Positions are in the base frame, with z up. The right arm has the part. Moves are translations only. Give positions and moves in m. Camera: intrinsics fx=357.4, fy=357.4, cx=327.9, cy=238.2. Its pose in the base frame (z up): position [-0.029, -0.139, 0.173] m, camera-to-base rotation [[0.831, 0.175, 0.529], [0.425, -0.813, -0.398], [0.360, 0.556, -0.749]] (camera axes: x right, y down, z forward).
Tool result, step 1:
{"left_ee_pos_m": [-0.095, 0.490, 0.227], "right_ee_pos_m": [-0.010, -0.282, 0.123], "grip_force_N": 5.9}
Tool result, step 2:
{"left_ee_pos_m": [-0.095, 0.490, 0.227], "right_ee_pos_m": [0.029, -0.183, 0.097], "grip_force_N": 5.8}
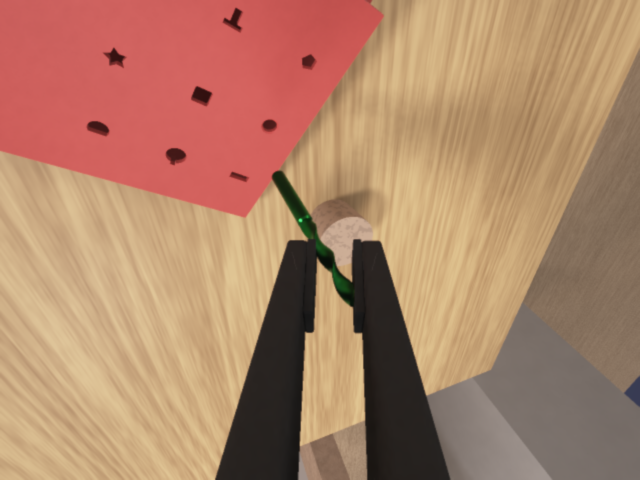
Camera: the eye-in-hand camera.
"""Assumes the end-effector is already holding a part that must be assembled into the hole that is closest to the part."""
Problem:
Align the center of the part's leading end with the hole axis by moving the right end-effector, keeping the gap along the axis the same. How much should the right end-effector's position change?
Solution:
[0.000, 0.000, 0.000]
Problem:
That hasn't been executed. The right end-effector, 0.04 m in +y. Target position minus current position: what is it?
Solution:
[0.000, 0.040, 0.000]
